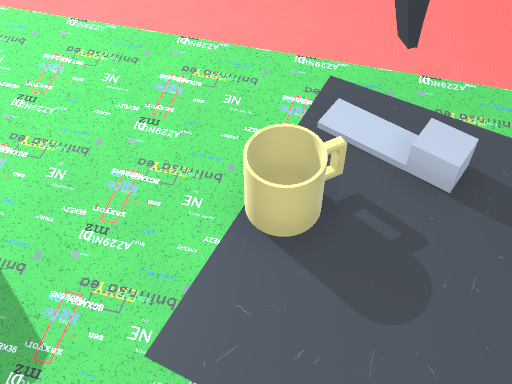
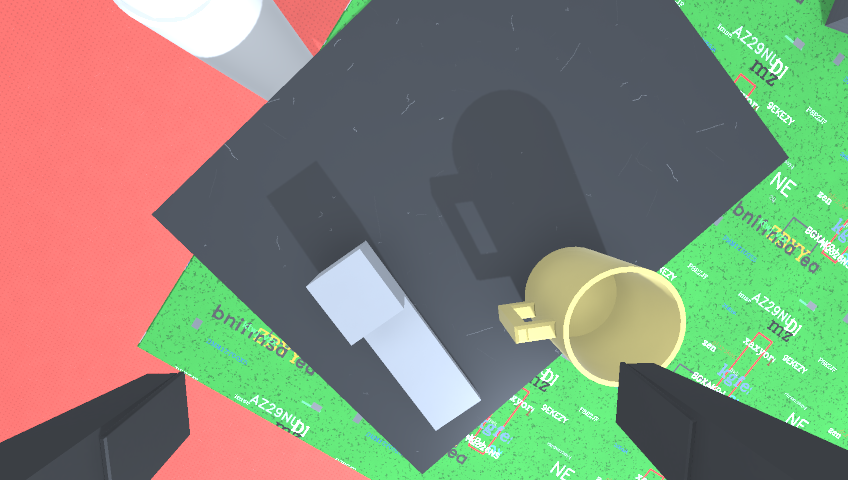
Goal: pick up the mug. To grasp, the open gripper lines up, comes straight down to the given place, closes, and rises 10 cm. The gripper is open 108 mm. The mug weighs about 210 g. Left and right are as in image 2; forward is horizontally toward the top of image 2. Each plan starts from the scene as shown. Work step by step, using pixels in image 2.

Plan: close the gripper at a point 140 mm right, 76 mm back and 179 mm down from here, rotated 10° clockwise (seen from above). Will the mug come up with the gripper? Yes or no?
Open fingertips: (524, 348) and (661, 369)
Their height above the table: 44 mm
Way in: clear.
The fingers overlap it by 37 mm from their tips.
They meet a corner or a slope.
That's too steep for friction to hold.
Answer: No

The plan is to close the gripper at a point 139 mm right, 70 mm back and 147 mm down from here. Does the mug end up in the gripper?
Open fingertips: (536, 373) and (694, 370)
Their height above the table: 76 mm
Way in: clear.
The fingers overlap it by 6 mm from their tips.
They meet a corner or a slope.
That's too steep for friction to hold.
Answer: No

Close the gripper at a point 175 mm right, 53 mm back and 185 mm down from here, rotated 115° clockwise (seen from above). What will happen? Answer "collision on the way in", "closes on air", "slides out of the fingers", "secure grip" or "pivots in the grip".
Open fingertips: (602, 386) and (670, 262)
Their height above the table: 37 mm
Way in: clear.
The fingers overlap it by 44 mm from their tips.
They meet a corner or a slope.
That's too steep for friction to hold.
Answer: slides out of the fingers

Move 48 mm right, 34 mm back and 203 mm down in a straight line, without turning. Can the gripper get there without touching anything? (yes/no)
Path of the gripper's tip: (407, 397) to (468, 297)
Height above the table: 222 mm to 20 mm
After 157 mm, a finger hits the mug at (564, 324).
Answer: no

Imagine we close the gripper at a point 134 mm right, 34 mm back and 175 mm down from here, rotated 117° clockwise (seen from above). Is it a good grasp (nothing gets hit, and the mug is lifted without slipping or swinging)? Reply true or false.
Open fingertips: (555, 369) and (629, 240)
Their height above the table: 47 mm
Way in: clear.
The fingers overlap it by 34 mm from their tips.
Width at the pads: 79 mm
Once gripped, the pads press on it head-on.
Weight: about 210 g
Center of mass: (582, 306), 3 mm horizontally from the middle of where it's gripped
The pads can hold that.
Answer: true
